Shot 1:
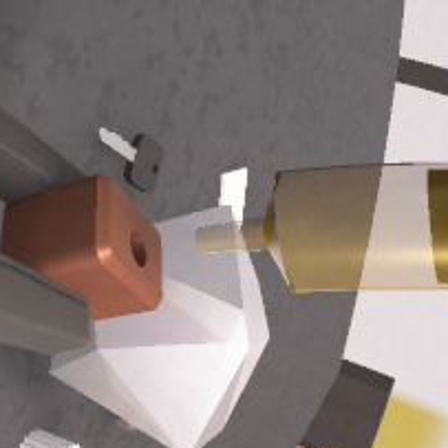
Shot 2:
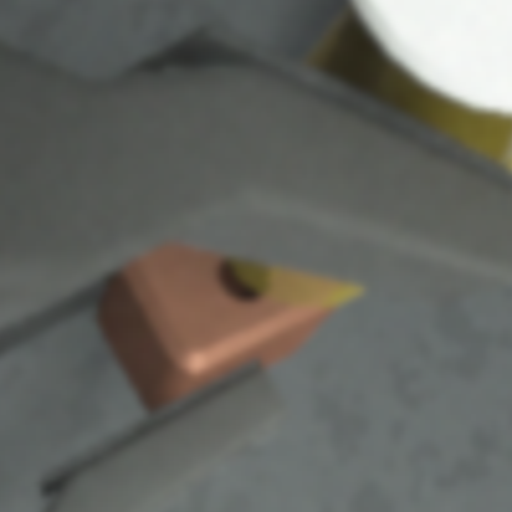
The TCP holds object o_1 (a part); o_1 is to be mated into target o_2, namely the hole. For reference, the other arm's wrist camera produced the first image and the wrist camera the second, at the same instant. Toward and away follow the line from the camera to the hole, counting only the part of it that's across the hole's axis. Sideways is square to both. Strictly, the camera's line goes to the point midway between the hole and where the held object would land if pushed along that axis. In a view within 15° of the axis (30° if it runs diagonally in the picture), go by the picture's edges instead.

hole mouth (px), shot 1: x=138, y=249
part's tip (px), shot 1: x=199, y=240
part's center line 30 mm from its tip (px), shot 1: x=408, y=226
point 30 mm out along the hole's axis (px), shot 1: x=330, y=218
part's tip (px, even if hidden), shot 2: x=262, y=262
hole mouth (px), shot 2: x=244, y=276
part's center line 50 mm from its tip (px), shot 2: x=485, y=35
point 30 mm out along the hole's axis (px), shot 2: x=335, y=150
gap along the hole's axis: 11 mm
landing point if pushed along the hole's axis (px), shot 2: x=234, y=301
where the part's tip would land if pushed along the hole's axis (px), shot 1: x=131, y=253
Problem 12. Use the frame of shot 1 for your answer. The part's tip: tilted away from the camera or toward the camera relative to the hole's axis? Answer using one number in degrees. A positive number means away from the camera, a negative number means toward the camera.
3
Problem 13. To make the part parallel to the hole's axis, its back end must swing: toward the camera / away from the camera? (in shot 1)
away
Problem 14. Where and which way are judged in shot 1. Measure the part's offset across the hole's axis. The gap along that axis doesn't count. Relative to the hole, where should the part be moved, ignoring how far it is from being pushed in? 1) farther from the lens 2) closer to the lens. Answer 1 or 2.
1
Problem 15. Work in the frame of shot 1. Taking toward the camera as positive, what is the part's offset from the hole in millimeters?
3 mm
